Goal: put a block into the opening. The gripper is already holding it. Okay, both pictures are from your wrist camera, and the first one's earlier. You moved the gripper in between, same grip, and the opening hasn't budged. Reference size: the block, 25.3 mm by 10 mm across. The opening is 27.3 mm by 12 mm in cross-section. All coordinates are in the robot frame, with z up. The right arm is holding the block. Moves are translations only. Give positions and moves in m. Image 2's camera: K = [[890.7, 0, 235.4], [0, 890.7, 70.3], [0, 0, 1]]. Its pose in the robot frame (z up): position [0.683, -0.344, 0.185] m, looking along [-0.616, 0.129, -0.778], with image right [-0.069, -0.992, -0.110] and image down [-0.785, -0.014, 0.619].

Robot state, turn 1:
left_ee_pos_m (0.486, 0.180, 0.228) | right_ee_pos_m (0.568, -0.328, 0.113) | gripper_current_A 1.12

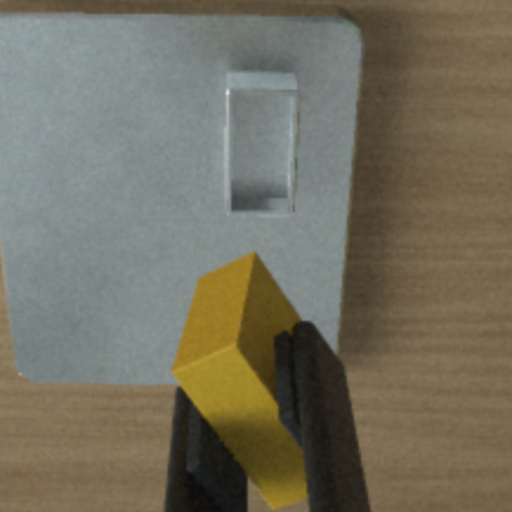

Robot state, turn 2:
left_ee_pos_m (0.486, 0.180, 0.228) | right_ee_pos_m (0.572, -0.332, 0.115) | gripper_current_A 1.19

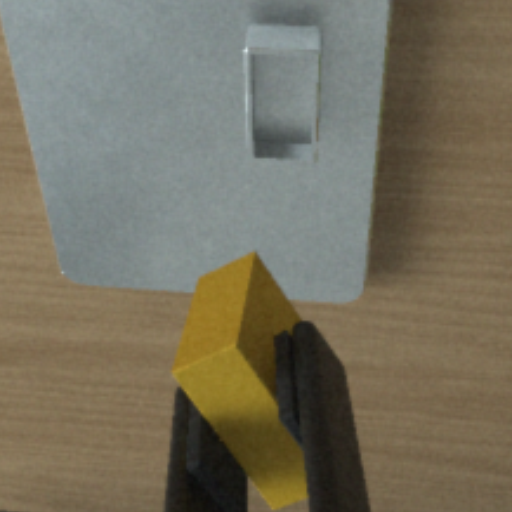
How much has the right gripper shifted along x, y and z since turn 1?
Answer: (0.004, -0.004, 0.002)
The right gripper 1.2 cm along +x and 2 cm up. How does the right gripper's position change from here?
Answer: (0.012, 0.000, 0.020)
